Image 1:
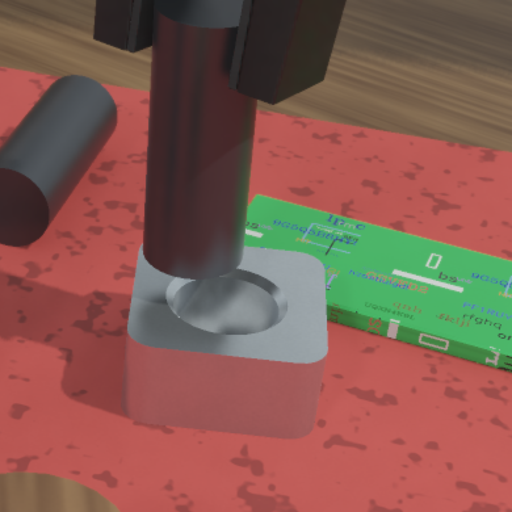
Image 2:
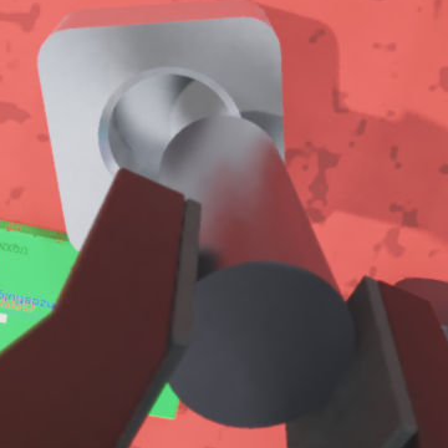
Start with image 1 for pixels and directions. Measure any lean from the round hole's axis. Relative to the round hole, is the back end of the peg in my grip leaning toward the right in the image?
No
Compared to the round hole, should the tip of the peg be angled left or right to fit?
Left.
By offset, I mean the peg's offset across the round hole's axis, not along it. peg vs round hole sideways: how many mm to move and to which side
8.7 mm, right
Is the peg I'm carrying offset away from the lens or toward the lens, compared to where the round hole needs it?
It's offset away from the lens.
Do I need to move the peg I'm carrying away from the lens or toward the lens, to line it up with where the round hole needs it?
I need to move it toward the lens.
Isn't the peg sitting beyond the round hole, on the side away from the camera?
Yes
